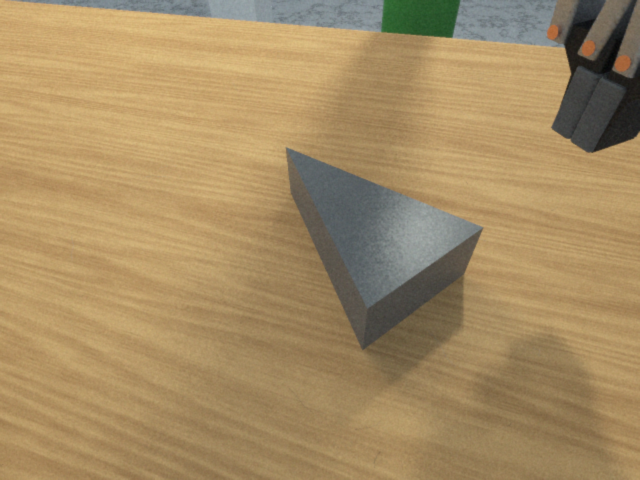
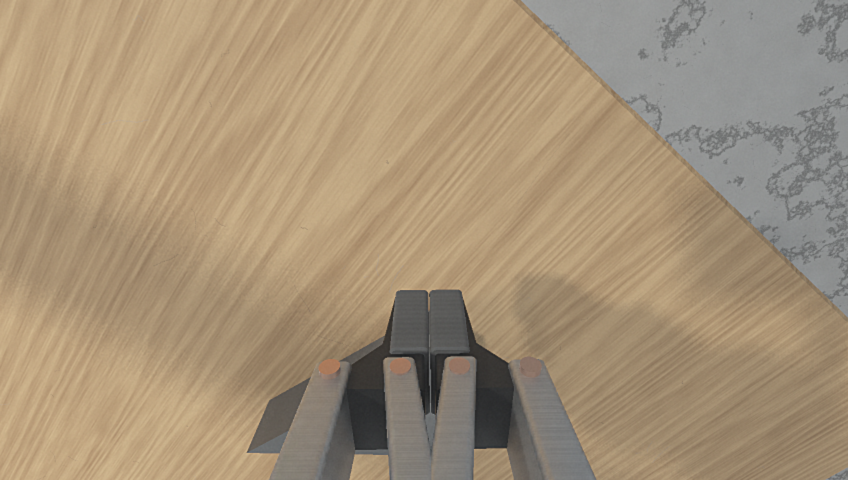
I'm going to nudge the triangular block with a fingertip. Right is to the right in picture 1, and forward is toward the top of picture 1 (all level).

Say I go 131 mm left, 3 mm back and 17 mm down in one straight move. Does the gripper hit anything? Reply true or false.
false
